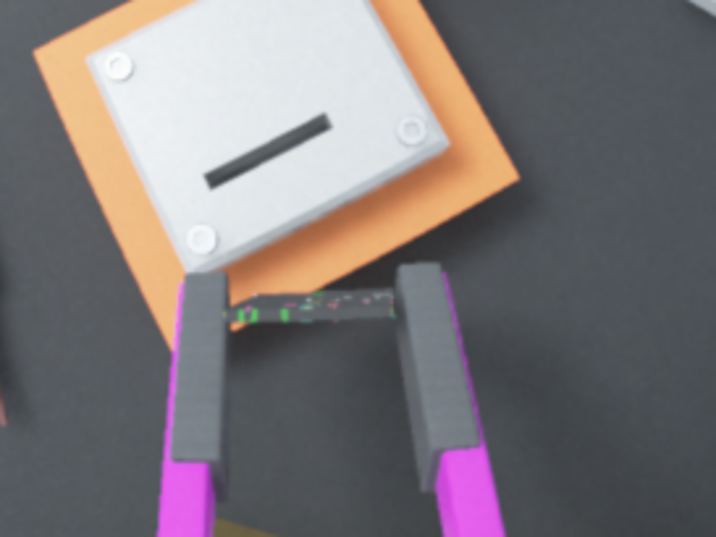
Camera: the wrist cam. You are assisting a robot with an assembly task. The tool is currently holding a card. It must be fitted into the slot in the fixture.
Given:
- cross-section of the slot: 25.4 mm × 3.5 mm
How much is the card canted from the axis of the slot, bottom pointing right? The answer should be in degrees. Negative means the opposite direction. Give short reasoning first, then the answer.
Bottom at (325, 297)
30 mm back along its center line: (309, 313)
If it were straight, that would be at (325, 303)
The difference has a component of 16.2 px left
At about 7.04 px/mm, that's 16.2 / 7.04 = 2.3 mm
Its upper end leans asin(2.3 / 30) = 4° that way, so its bottom points right
Answer: 4
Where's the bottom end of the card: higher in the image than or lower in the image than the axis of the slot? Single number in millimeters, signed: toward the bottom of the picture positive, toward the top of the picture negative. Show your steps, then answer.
Bottom at (325, 297), slot at (268, 151)
Gap along the axis ≈ 1.1 mm
Pushed straight in, it lands at (325, 296)
Its miss has a component of 146.0 px toward the bottom of the picture
Scale that way ≈ 5.52 px/mm
Offset = 146.0 / 5.52 = 26.4 mm
Answer: 26.4
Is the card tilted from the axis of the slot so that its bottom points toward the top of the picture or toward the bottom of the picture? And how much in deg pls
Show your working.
Bottom at (325, 297)
30 mm back along its center line: (309, 313)
If it were straight, that would be at (325, 303)
The difference has a component of 9.6 px toward the bottom of the picture
At about 6.9 px/mm, that's 9.6 / 6.9 = 1.4 mm
Its upper end leans asin(1.4 / 30) = 3° that way, so its bottom points toward the top of the picture
Answer: 3° up
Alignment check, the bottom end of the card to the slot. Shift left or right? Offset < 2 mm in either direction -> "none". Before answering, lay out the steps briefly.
Bottom at (325, 297), slot at (268, 151)
Gap along the axis ≈ 1.1 mm
Pushed straight in, it lands at (325, 296)
Its miss has a component of 57.7 px right
Scale that way ≈ 5.58 px/mm
Offset = 57.7 / 5.58 = 10.3 mm
Answer: left
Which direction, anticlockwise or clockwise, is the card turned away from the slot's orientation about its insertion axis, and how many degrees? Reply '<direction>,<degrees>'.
clockwise,25
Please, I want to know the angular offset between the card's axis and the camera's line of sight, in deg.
6
